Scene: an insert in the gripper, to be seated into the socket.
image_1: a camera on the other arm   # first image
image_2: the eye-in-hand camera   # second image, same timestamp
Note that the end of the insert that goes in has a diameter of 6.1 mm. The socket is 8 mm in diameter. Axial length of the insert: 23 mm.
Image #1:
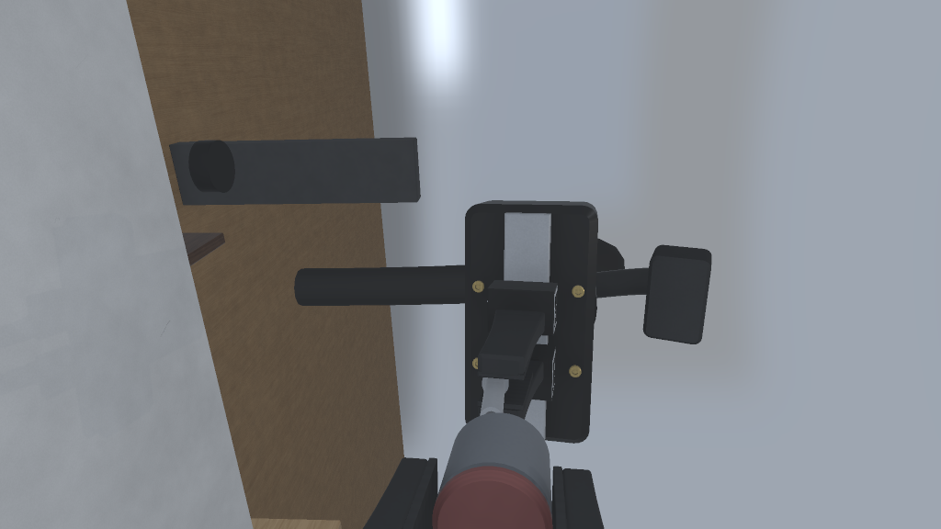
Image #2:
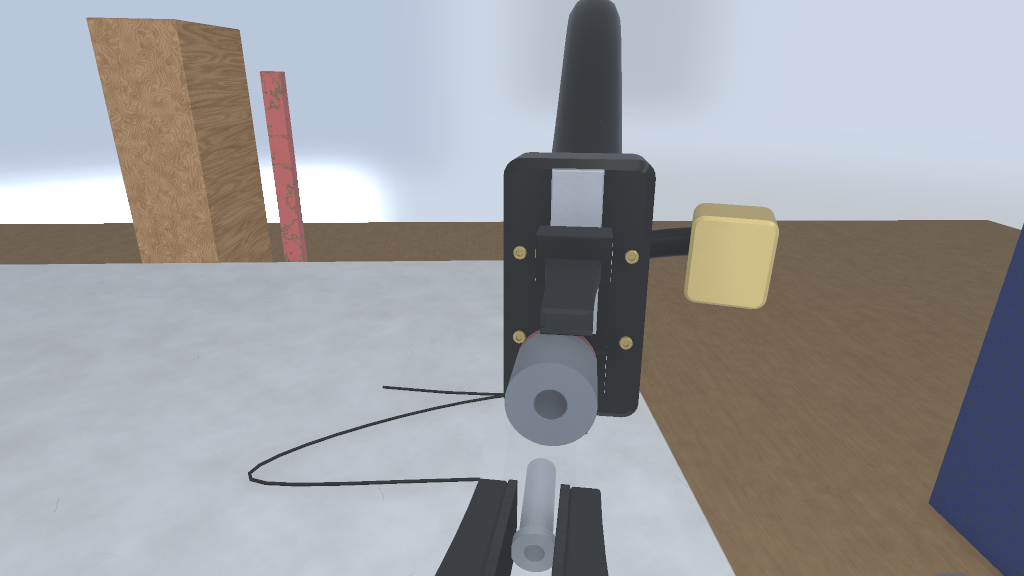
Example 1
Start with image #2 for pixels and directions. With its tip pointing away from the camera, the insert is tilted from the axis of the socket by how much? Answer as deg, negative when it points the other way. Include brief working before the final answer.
If it were straight, the insert would be seen about 35° from end-on
It's seen about 37° from end-on
Its back end leans 37 - 35 = 2° further from the camera, so its tip points nearer to the camera
Answer: -2
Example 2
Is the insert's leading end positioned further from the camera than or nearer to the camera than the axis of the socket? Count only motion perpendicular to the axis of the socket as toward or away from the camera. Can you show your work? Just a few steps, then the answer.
Image #2: tip at (541, 470), socket at (550, 405)
Image #1: tip at (491, 417), socket at (500, 458)
Let g be the gap along the axis, d the offset away from image #2's camera, and s the offset to the right in image #2
s ≈ 0.2 mm
In image #2 it looks 13.5 mm out along the axis: 0.49 g + 0.87 d = 13.5
In image #1 it looks 9.9 mm out along the axis: 0.5 g - 0.19 d + 0.84 s = 9.9
Solving: g = 20.9 mm, d = 3.8 mm
Answer: further
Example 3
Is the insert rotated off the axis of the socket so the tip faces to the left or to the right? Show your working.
Tip at (541, 470)
20 mm back along its center line: (535, 540)
If it were straight, that would be at (531, 537)
The difference has a component of 4.4 px to the right
At about 5.68 px/mm, that's 4.4 / 5.68 = 0.8 mm
Its back end leans asin(0.8 / 20) = 2° that way, so its tip points to the left
Answer: left
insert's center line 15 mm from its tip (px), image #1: (494, 392)
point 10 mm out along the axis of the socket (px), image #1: (503, 437)
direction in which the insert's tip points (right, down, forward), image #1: [-0.09, 0.21, -0.97]
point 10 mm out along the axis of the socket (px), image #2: (547, 427)
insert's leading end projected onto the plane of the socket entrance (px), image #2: (549, 419)
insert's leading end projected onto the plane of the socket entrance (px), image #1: (483, 458)
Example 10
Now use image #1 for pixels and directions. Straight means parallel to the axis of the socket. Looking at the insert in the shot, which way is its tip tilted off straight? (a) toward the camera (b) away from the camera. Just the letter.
b
